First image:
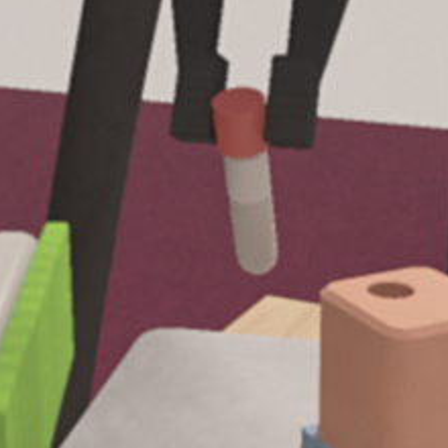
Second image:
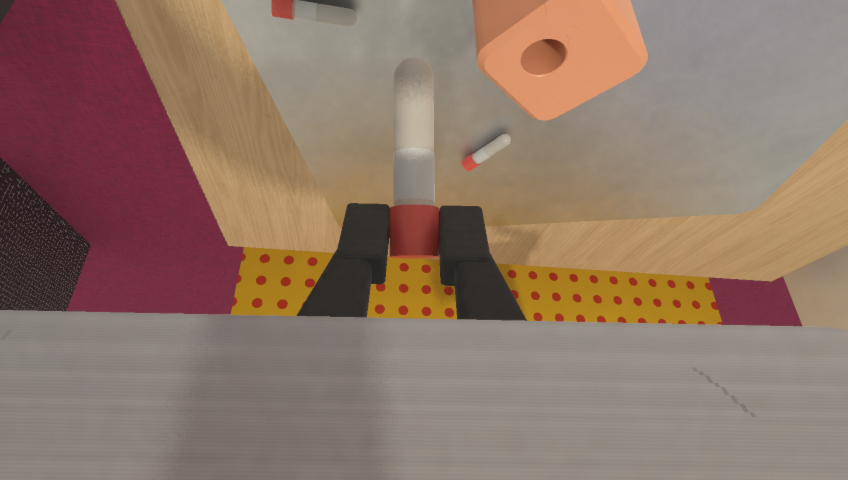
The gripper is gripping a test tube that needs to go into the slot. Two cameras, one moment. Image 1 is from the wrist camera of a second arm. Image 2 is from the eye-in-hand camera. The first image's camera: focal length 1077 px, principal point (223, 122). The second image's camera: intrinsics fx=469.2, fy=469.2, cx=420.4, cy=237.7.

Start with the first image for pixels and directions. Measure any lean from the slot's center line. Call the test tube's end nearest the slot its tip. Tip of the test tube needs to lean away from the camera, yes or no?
No

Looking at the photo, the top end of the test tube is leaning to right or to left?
left

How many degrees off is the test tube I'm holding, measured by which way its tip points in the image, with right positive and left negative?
4°

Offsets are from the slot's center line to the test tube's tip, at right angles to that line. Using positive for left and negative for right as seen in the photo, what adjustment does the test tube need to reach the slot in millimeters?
-27.9 mm

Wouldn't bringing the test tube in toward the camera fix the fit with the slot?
Yes

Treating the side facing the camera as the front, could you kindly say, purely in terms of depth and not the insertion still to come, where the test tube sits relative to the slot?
Behind it
